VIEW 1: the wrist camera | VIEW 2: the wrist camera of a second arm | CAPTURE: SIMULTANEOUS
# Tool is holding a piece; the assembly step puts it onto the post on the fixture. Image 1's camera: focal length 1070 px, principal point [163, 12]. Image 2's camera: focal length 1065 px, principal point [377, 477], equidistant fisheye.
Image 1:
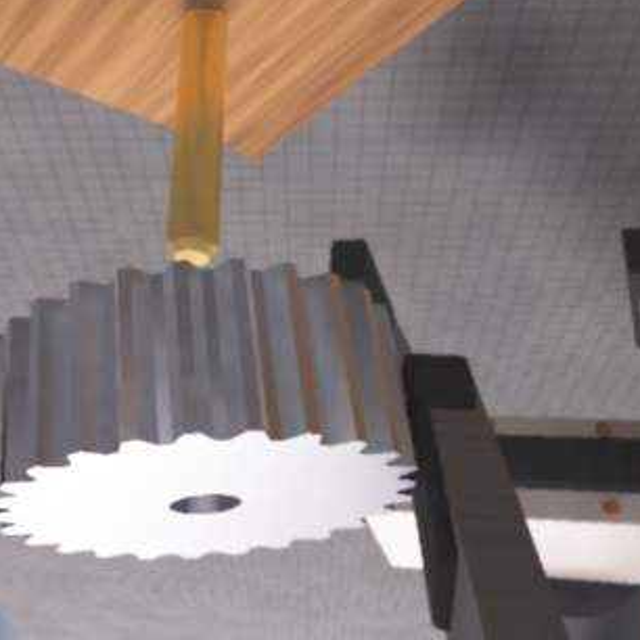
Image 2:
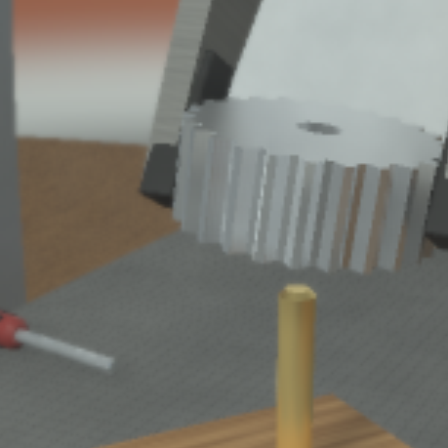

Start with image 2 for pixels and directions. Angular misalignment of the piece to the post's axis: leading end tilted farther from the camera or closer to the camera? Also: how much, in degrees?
farther, 3 deg

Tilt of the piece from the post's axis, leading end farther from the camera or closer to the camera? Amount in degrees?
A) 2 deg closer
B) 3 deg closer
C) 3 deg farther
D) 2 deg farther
C

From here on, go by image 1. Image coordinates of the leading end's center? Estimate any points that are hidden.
[193, 348]

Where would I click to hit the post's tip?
[191, 258]

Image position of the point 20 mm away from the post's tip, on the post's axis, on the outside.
[183, 390]

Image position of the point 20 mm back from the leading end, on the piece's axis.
[204, 498]

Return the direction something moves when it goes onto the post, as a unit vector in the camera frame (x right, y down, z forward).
[0.07, -0.77, 0.63]

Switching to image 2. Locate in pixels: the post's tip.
[297, 288]

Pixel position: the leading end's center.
[305, 223]

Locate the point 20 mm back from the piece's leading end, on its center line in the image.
[319, 131]

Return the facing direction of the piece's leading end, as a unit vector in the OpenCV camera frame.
[-0.16, 0.84, 0.51]

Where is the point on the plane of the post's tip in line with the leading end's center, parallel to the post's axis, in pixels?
[303, 288]

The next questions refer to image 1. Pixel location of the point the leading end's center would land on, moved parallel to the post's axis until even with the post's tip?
[198, 255]
